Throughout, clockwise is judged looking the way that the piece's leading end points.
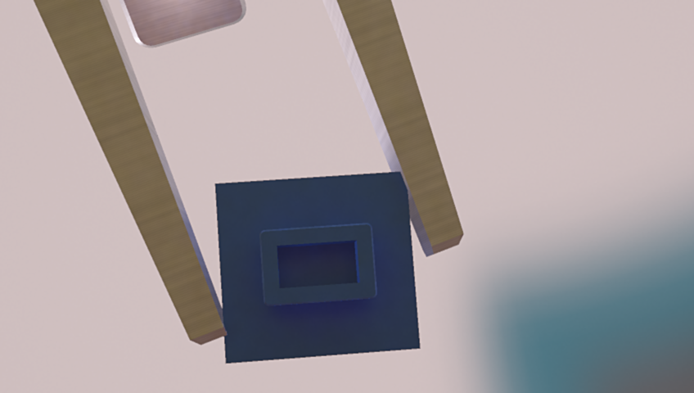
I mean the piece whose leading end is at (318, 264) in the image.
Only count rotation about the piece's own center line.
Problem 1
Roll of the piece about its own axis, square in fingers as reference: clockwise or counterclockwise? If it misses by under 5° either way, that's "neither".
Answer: counterclockwise

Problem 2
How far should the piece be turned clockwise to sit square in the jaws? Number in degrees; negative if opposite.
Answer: 17
